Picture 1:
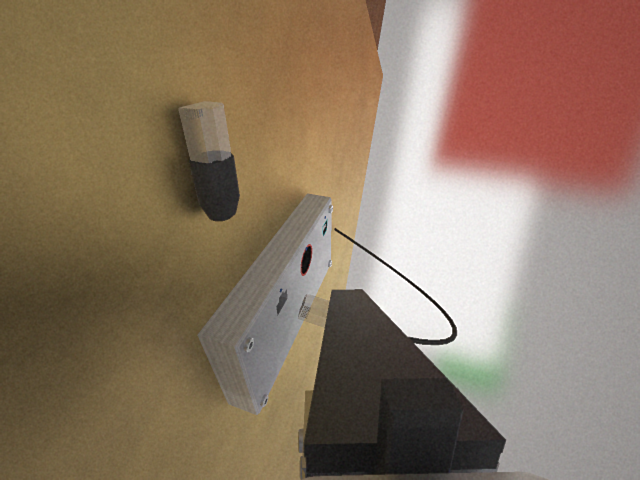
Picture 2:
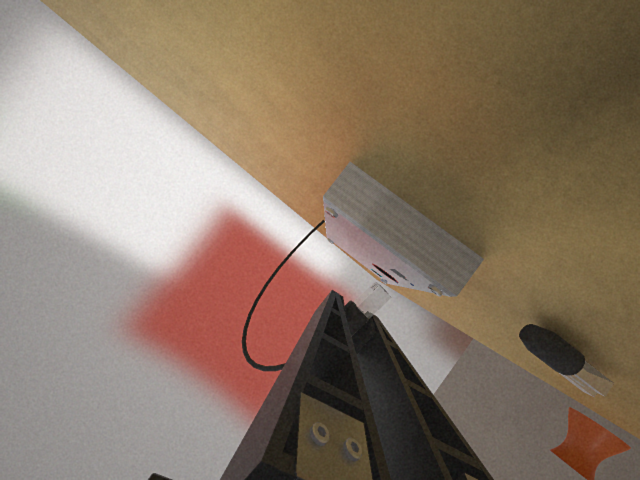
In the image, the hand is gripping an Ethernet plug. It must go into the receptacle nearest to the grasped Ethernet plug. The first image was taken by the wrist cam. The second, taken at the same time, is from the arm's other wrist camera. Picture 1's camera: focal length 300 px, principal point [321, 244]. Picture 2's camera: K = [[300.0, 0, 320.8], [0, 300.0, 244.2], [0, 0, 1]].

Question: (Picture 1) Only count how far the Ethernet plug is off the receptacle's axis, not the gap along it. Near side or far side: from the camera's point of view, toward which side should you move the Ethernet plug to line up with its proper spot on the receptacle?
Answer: Near side
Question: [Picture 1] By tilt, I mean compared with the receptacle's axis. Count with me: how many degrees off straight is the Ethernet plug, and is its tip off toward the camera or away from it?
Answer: 9 degrees, toward the camera.
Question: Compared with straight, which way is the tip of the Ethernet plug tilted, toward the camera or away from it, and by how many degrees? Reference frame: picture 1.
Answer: Toward the camera, 9°
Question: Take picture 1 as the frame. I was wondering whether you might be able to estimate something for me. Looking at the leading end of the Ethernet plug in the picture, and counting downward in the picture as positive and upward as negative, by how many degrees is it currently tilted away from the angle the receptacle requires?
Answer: -4°
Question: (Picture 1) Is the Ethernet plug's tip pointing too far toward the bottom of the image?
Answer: No
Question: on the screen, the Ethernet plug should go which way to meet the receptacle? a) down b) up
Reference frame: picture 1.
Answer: a
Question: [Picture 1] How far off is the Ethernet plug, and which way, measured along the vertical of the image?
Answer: 0.9 mm toward the top
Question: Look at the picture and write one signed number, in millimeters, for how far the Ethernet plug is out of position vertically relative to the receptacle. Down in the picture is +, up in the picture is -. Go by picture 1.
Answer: -0.9 mm
